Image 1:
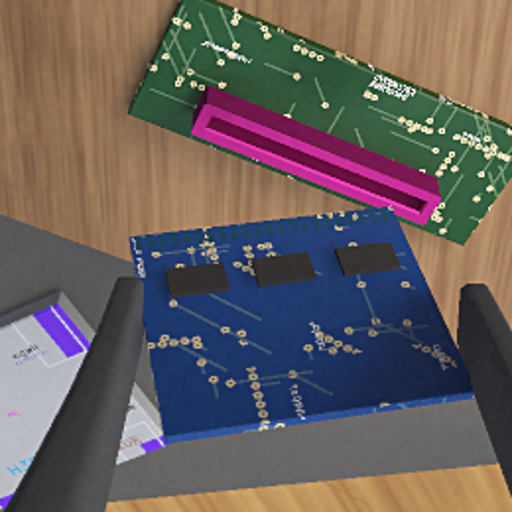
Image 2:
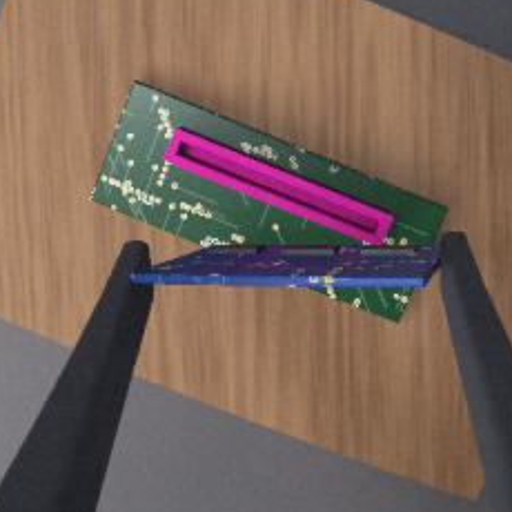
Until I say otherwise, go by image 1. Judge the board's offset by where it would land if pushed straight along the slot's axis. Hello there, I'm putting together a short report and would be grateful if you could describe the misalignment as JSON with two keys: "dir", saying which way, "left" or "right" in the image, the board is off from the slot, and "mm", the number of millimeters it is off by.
{"dir": "left", "mm": 10.4}
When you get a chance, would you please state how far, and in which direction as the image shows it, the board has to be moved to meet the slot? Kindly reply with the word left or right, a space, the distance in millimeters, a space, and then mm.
right 10.4 mm
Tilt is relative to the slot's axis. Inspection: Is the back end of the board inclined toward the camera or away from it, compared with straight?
The back end is inclined 6° away from the camera.
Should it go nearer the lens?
No
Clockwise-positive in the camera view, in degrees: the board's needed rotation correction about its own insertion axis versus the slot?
24°
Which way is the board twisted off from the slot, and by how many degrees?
Counterclockwise, 24°
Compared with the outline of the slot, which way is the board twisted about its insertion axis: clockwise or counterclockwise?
It's twisted counterclockwise.
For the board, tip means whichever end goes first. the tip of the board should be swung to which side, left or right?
right
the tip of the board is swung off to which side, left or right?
left
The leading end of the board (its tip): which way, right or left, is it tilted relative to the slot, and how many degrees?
Left, 12°
